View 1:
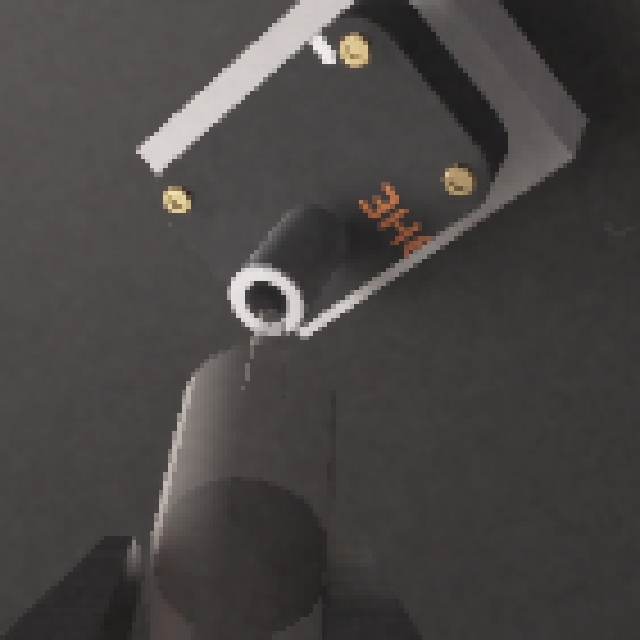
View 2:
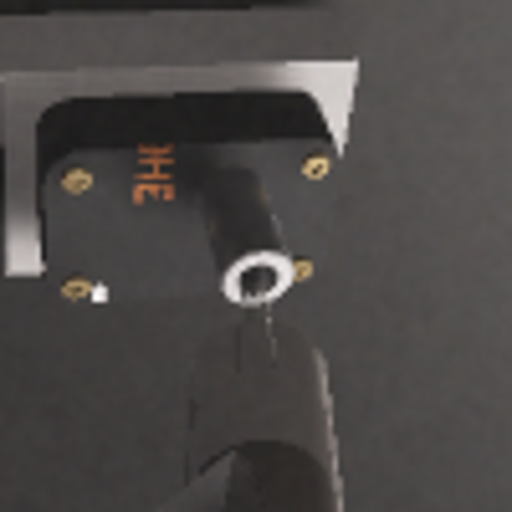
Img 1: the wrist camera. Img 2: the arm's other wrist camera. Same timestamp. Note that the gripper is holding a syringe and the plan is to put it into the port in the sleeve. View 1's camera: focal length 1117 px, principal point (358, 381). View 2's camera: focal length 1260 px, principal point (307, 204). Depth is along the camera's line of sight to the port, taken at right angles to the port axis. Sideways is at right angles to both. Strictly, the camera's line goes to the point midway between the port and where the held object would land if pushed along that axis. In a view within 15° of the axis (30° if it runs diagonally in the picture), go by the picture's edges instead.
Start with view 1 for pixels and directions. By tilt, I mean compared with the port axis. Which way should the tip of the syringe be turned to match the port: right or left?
Right
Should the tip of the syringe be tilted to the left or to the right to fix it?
The tip should be tilted to the right.
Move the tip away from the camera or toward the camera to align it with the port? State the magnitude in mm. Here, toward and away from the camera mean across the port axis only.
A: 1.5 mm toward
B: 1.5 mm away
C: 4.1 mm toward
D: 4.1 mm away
B
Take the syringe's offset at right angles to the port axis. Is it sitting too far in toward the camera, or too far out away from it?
Too far in toward the camera
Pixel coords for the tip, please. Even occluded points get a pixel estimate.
(271, 322)
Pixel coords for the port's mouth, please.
(266, 302)
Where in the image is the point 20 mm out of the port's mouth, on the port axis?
(215, 371)
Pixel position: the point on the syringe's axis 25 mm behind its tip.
(258, 422)
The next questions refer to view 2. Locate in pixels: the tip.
(253, 295)
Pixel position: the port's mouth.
(258, 280)
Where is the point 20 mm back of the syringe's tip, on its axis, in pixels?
(257, 368)
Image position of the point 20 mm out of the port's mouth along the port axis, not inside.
(285, 368)
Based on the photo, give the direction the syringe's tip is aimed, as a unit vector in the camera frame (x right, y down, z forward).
[-0.06, -0.48, 0.88]
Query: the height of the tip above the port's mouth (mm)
5.4
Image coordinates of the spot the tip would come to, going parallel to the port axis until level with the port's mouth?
(246, 272)
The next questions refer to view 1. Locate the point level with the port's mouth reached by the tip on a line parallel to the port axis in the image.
(283, 305)
